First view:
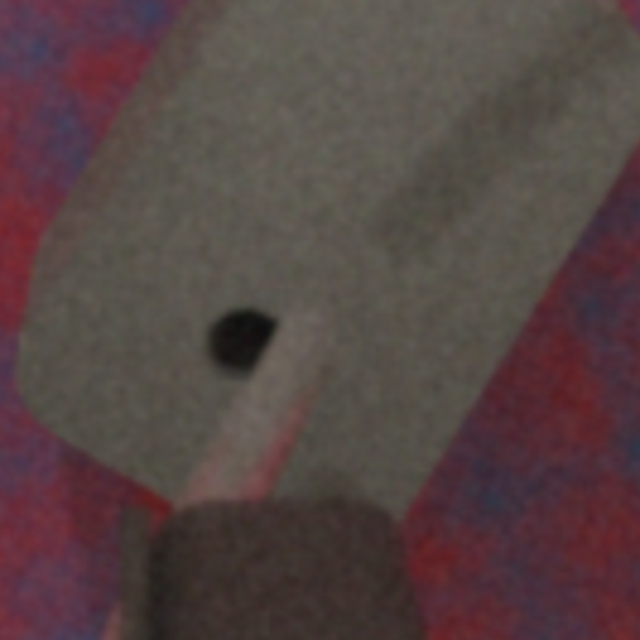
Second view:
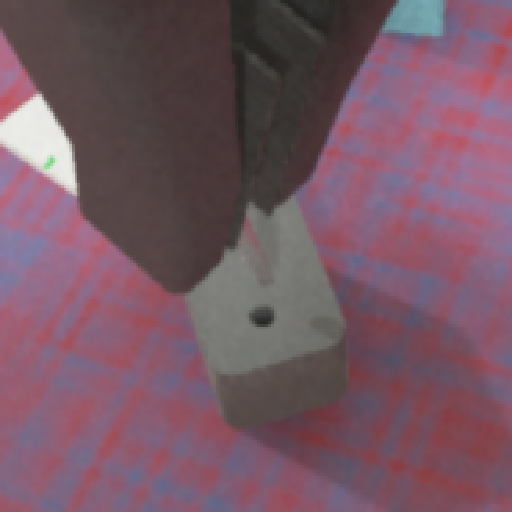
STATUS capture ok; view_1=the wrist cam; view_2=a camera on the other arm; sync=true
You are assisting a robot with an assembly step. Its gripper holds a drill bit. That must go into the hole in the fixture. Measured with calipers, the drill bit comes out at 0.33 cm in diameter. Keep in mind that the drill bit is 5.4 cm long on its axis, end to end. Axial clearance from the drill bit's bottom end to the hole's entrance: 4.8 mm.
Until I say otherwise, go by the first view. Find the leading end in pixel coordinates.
[311, 338]
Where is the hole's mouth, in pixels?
[246, 347]
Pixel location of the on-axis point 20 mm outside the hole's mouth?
[254, 497]
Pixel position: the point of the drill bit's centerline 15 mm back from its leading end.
[236, 475]
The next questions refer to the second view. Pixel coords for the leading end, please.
[264, 277]
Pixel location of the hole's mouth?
[263, 315]
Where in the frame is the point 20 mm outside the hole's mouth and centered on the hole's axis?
[251, 233]
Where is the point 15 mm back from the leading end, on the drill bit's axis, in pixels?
[244, 237]
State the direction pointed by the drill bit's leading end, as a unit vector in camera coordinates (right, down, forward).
[0.12, 0.42, 0.90]
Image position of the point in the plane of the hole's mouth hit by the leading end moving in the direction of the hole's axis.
[267, 295]
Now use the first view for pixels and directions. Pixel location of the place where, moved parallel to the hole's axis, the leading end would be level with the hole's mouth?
[308, 307]
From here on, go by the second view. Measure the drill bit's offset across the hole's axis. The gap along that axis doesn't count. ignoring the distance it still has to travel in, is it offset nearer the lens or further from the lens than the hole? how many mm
further from the lens, 4 mm
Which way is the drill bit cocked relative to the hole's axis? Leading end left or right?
Right
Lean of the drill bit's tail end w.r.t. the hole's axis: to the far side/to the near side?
Near side
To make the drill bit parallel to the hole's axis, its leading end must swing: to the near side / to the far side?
Near side
